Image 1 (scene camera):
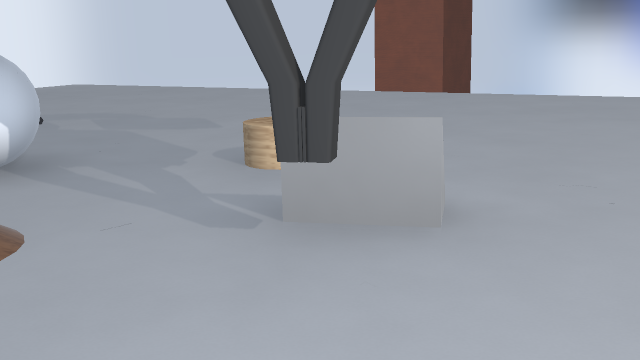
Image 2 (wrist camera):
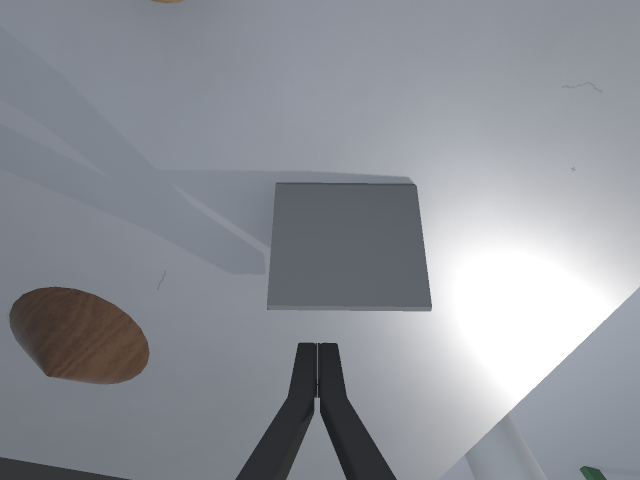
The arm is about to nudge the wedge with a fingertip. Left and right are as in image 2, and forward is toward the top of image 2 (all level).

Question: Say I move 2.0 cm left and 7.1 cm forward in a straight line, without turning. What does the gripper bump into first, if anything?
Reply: The wedge
